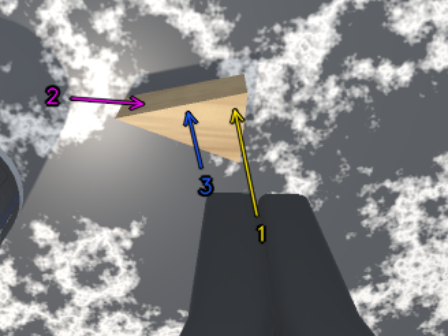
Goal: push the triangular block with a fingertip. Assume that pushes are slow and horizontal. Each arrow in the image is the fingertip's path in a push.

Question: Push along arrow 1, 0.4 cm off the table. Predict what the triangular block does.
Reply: It slides, and turns counterclockwise by about 40° (seen from above).
